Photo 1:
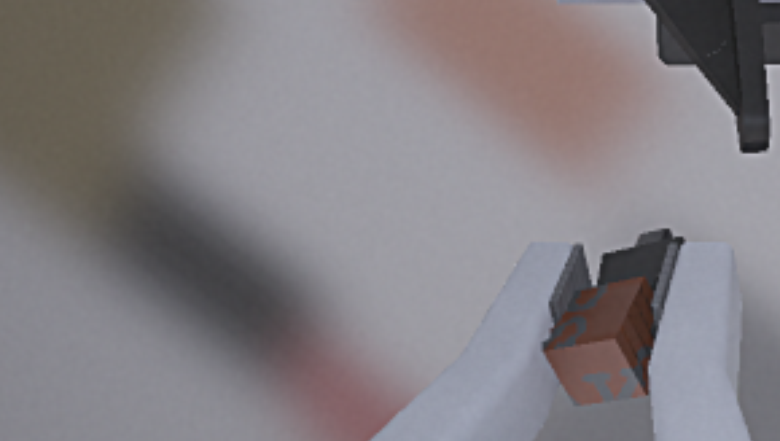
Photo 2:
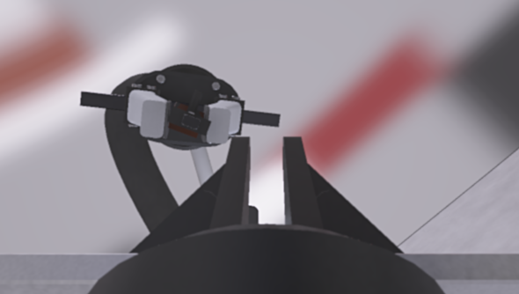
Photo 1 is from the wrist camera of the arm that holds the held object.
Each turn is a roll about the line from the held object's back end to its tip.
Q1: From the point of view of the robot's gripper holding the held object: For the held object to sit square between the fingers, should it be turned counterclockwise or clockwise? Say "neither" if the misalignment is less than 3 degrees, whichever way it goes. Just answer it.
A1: clockwise

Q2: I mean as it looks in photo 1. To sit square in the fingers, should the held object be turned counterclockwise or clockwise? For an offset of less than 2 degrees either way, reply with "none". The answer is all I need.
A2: clockwise

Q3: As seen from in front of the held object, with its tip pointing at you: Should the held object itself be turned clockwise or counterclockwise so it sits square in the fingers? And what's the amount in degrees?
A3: counterclockwise, 15.4 degrees

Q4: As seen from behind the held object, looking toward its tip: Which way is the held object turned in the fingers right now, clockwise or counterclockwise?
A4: counterclockwise
